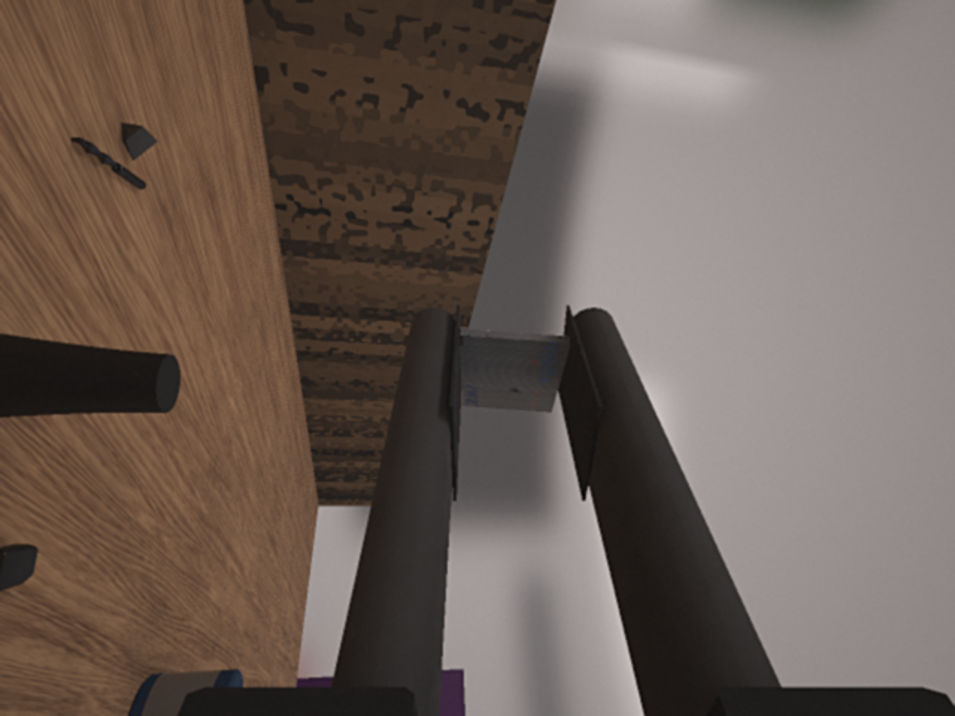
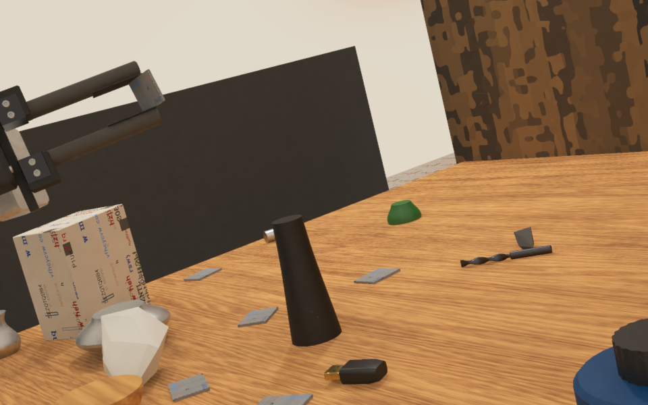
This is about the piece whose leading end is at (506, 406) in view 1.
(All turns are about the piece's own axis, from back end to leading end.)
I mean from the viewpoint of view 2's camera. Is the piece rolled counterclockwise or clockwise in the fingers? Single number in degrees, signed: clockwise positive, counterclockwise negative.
-5
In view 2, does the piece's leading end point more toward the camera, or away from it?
toward
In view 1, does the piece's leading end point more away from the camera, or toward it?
away
